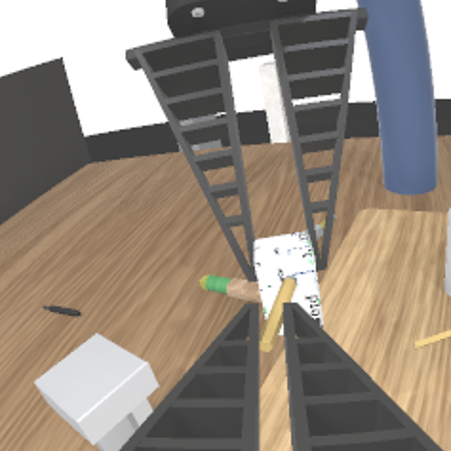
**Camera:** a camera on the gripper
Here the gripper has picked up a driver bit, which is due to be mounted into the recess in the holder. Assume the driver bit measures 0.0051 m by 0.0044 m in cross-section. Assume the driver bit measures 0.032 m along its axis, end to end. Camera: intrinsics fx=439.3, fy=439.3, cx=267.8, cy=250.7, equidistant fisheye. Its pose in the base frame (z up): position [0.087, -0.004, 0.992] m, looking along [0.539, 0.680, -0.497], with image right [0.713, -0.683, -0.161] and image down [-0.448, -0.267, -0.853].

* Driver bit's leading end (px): (289, 283)
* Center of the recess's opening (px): (289, 282)
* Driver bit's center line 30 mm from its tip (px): (266, 341)
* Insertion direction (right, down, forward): [-0.03, -0.42, 0.91]
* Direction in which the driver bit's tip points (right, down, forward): [0.26, -0.51, 0.82]
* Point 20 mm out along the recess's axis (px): (294, 314)
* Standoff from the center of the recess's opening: 0.8 mm
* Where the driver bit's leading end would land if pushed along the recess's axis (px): (289, 282)
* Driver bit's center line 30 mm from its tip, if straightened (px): (296, 334)
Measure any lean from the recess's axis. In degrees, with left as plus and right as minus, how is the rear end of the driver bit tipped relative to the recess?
+18°
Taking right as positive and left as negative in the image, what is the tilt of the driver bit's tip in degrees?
18°
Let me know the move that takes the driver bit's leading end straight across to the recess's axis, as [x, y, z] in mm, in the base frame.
[0.0, 0.0, -0.1]
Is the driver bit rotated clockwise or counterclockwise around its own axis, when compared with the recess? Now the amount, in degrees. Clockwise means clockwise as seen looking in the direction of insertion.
Hard to tell from this view: somewhere between 6° clockwise and 29° counterclockwise. I'd look again from closer, or from another side.
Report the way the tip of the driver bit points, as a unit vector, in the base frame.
[0.86, 0.52, -0.01]
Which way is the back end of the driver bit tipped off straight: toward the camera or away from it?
The back end is tipped away from the camera.
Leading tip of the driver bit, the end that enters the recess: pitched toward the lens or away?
Toward the lens
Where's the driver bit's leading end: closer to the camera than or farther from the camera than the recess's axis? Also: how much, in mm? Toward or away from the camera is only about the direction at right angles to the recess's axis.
Closer, 0.1 mm
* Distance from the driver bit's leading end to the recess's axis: 0.1 mm
